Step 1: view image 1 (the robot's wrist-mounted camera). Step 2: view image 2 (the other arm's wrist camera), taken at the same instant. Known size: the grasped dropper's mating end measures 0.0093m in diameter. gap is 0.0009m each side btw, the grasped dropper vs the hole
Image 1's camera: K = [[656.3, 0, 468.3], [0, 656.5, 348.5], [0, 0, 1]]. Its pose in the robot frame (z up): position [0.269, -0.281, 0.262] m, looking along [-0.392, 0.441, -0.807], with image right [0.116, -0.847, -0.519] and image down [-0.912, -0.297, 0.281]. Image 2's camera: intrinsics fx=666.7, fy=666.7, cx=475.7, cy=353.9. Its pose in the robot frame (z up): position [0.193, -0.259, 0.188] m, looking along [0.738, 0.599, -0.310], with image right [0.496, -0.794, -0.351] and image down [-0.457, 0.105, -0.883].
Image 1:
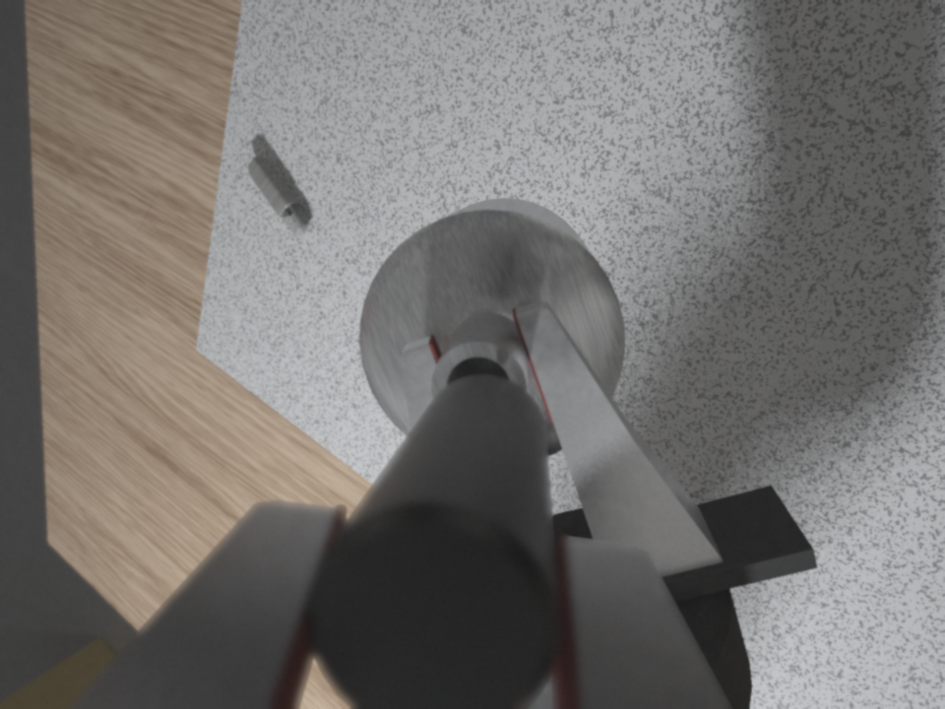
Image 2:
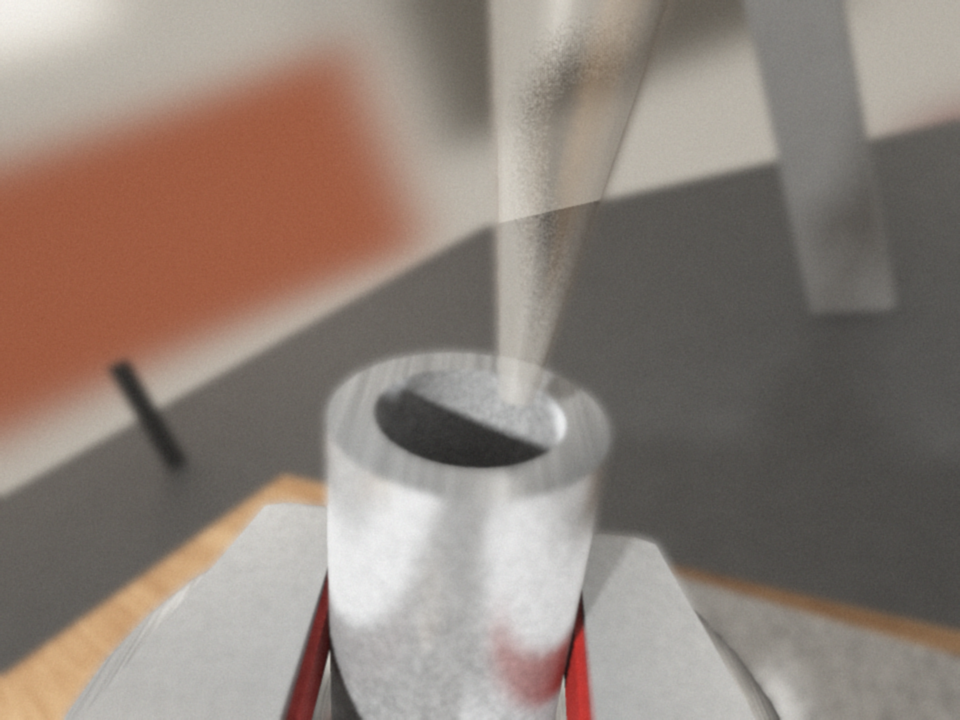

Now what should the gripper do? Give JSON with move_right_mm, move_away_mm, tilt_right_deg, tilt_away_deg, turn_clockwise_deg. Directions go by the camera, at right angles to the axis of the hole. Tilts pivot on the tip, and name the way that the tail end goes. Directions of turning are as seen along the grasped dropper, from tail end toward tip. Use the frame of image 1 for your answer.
{"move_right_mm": -2.9, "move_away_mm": -0.2, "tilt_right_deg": 1, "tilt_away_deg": 7, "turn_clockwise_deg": 0}
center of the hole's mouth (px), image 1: x=478, y=388
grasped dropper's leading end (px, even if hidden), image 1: x=494, y=396
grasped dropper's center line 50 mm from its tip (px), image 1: x=462, y=510
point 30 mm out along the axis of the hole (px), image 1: x=459, y=462
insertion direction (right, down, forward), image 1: [0.10, -0.26, 0.96]
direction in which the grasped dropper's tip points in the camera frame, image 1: [0.10, -0.14, 0.99]
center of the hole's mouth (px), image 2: x=470, y=412
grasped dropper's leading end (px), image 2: x=516, y=398
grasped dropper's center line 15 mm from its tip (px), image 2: x=562, y=105
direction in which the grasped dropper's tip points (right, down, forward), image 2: [-0.13, 0.94, 0.32]
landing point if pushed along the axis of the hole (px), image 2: x=512, y=431
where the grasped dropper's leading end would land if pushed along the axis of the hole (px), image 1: x=495, y=392
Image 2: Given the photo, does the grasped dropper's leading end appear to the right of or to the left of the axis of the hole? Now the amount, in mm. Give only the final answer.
right, 2 mm
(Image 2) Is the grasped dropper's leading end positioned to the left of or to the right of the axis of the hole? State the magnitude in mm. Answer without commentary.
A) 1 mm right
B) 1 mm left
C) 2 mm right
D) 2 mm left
C
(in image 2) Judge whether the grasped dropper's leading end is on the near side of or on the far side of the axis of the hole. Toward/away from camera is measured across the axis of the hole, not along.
near side
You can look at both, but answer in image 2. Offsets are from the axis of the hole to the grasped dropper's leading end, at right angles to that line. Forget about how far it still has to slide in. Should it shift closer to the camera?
No
